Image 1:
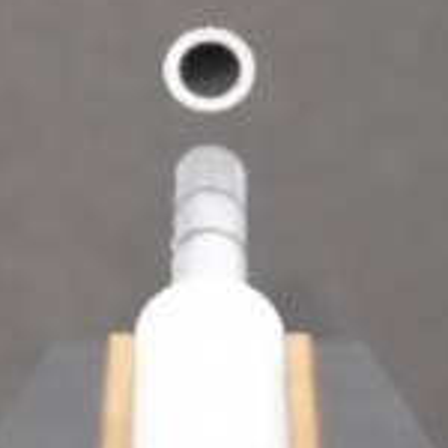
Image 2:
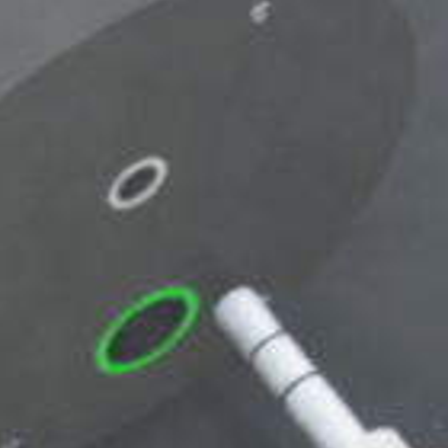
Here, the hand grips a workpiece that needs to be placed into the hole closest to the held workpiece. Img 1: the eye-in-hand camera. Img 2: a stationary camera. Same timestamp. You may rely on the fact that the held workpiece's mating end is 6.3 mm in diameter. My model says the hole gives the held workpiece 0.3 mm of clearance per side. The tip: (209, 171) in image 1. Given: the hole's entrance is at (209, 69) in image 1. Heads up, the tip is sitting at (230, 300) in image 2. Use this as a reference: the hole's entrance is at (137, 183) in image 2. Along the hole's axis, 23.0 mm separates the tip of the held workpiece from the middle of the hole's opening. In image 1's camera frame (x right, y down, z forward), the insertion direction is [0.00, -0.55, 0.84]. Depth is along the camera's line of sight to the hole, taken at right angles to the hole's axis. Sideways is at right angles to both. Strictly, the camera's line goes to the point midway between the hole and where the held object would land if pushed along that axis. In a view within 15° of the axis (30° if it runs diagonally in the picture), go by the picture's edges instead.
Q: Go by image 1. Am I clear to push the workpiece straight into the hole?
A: Yes. It's lined up and straight, so push it straight in.

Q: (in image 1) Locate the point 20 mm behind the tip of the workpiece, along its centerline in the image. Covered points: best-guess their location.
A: (209, 279)

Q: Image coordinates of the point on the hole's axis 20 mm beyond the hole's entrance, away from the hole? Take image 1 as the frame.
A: (209, 157)

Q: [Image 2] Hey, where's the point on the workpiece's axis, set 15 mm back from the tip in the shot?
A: (293, 379)

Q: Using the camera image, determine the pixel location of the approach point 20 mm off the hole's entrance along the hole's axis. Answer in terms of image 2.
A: (217, 284)

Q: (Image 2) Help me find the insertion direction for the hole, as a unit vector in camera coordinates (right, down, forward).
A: [-0.54, -0.72, 0.43]

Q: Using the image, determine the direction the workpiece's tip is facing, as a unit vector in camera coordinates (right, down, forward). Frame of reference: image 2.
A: [-0.54, -0.72, 0.43]

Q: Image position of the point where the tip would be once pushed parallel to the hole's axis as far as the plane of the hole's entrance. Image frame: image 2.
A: (137, 183)

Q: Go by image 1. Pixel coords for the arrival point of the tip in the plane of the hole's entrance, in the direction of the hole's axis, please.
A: (209, 69)
